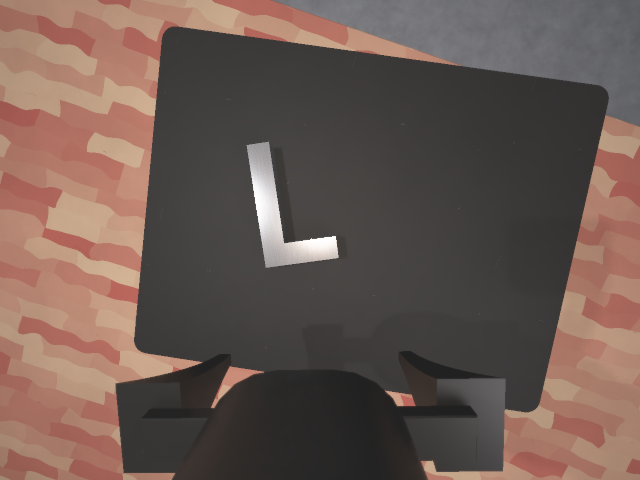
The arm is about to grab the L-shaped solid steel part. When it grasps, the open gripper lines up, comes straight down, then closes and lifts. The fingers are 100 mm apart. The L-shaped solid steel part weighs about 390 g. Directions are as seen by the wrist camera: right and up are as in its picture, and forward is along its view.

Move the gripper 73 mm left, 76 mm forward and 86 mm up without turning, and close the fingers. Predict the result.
It's held firmly, and lifts cleanly.

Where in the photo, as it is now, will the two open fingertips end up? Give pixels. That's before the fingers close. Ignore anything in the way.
[179, 223] and [289, 220]

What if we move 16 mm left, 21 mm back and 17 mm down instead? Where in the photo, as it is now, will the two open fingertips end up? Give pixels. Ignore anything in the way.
[186, 409] and [380, 407]

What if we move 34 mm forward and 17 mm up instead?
[247, 314] and [384, 311]
